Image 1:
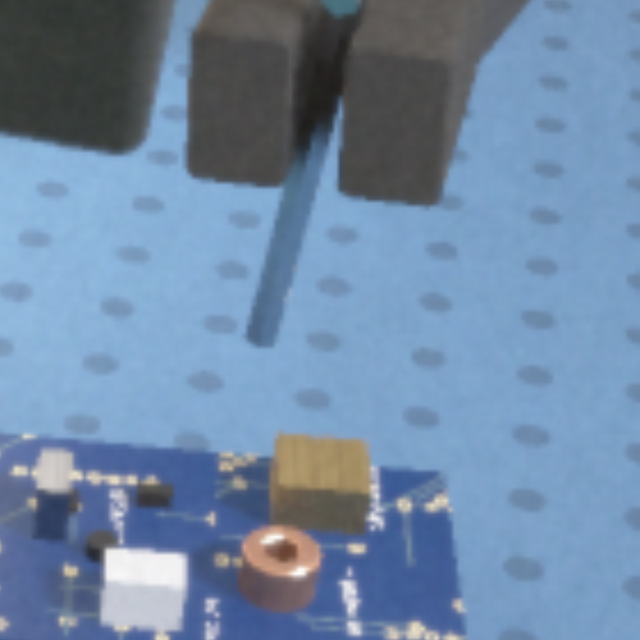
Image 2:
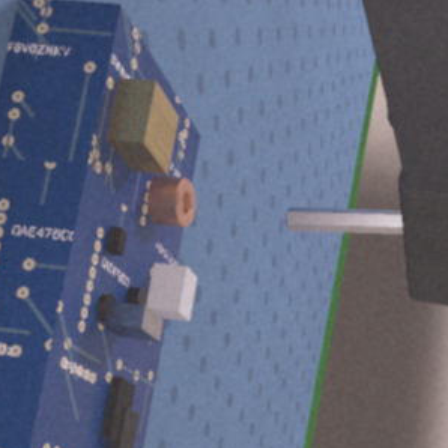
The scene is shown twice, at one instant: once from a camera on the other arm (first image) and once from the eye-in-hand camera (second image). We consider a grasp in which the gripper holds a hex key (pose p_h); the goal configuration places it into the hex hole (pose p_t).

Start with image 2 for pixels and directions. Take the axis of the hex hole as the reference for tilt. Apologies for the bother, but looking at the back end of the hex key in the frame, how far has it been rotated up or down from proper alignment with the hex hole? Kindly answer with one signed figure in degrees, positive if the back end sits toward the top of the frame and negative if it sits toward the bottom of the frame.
+4°
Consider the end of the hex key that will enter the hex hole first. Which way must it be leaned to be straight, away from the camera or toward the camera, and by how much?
Away from the camera, 3°
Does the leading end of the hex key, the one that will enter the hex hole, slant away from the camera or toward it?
toward
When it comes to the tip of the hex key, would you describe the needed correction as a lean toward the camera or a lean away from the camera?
Away
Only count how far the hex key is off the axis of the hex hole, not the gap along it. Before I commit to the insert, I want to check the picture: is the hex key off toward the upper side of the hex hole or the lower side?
It's off toward the lower side in the picture.
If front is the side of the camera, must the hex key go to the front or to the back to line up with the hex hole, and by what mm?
To the back, 10.1 mm.
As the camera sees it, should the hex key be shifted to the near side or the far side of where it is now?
the far side
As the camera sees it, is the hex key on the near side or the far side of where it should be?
the near side
